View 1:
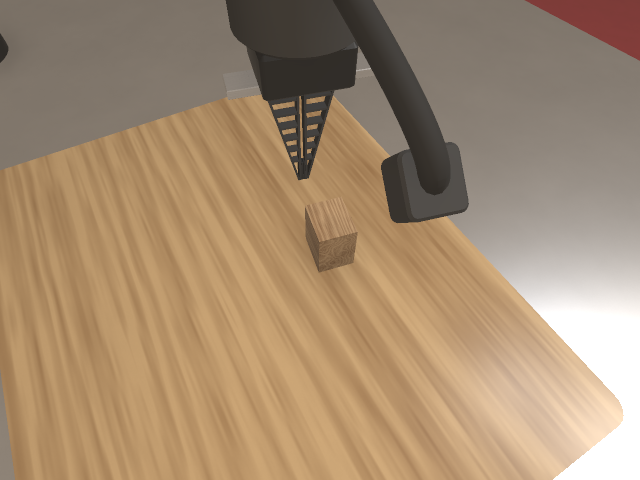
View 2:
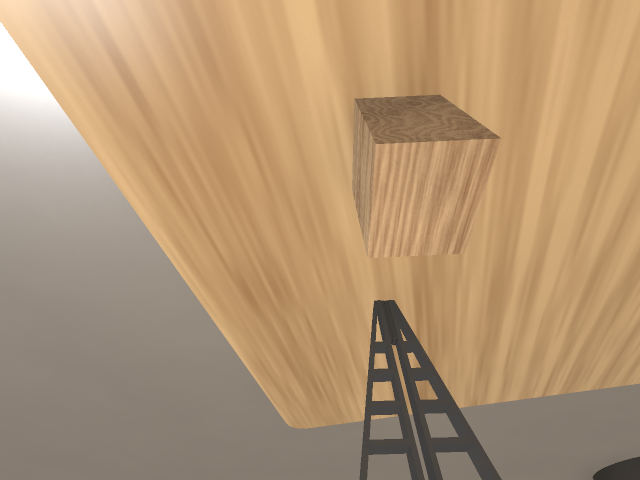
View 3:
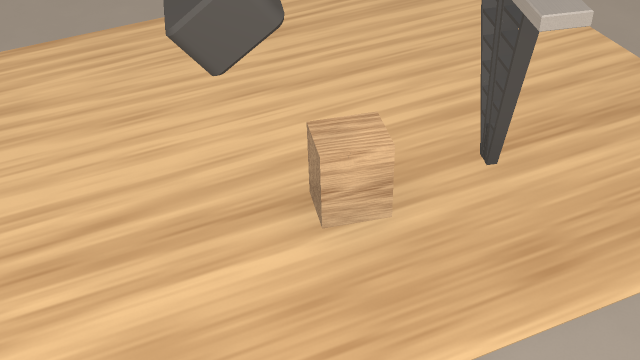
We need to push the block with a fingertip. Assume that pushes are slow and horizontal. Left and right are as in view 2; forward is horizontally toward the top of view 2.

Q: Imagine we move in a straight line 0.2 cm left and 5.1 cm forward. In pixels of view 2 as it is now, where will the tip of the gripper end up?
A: [396, 198]

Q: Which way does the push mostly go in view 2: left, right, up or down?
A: up

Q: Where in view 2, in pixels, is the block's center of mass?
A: [406, 171]

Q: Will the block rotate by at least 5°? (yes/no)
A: no

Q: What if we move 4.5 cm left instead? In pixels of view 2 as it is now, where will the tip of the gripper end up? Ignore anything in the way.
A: [278, 306]

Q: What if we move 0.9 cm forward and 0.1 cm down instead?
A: [386, 287]

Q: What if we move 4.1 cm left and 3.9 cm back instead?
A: [292, 358]
